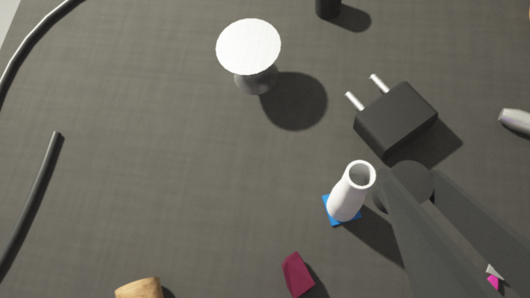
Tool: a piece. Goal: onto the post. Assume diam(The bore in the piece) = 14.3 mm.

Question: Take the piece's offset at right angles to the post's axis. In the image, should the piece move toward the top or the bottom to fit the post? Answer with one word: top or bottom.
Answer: top
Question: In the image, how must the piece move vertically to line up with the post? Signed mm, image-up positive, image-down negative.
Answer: +10.0 mm
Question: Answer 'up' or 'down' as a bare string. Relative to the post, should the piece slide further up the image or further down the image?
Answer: up
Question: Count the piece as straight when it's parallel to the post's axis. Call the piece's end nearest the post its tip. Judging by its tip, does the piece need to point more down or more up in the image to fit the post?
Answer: down
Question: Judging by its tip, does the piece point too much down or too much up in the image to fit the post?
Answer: up
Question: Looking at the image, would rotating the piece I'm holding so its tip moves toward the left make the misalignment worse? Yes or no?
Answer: Yes
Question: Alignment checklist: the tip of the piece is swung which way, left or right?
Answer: left
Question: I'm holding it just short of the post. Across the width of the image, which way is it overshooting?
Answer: To the right.
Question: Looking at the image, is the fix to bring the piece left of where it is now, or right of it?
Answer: The fix is to bring it left.
